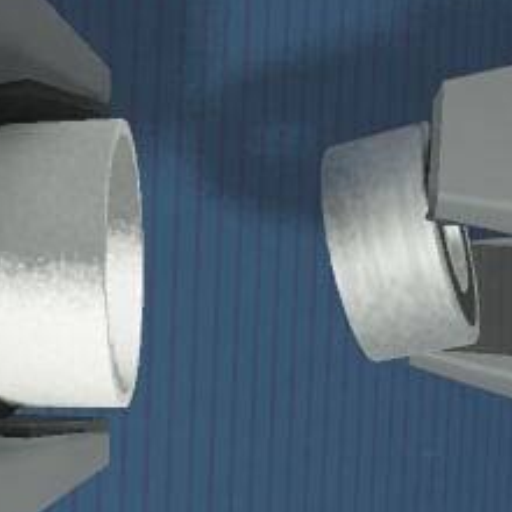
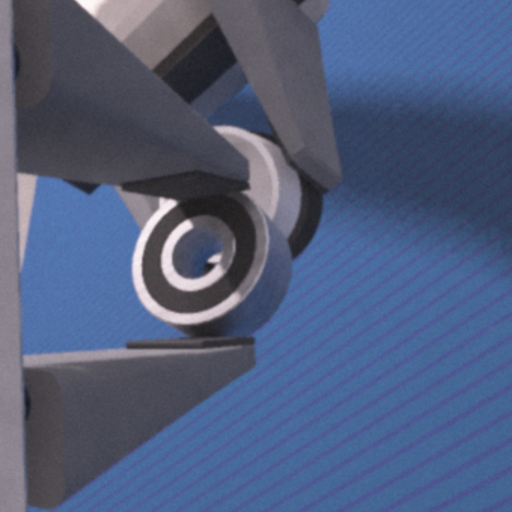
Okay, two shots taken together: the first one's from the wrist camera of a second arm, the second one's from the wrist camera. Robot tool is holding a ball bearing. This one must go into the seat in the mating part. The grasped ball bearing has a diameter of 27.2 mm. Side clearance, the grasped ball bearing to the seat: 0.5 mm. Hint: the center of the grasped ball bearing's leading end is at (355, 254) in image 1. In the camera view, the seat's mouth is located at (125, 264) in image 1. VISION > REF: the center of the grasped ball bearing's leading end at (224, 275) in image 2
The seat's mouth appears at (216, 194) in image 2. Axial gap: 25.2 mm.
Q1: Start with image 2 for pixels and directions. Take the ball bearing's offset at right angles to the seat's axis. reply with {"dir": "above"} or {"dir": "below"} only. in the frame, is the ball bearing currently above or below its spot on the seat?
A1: {"dir": "below"}
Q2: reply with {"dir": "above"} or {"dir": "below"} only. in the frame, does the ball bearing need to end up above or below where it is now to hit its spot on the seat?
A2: {"dir": "above"}
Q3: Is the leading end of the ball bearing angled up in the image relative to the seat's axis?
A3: no
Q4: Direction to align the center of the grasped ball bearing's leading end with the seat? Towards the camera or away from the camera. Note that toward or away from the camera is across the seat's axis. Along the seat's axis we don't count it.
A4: away
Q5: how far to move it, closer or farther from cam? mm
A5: farther, 19 mm
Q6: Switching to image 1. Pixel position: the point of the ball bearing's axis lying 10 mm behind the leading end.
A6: (438, 235)
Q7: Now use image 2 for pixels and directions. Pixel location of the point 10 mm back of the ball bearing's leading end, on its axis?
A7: (200, 255)
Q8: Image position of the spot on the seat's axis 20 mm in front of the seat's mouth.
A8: (169, 182)
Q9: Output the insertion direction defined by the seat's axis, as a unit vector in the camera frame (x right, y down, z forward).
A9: [0.52, -0.01, 0.85]
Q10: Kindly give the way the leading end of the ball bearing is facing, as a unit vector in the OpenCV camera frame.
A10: [0.47, 0.31, 0.82]
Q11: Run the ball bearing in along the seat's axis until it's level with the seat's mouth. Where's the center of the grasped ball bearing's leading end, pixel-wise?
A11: (278, 278)
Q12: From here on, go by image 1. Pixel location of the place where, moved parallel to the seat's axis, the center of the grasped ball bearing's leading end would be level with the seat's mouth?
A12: (152, 257)
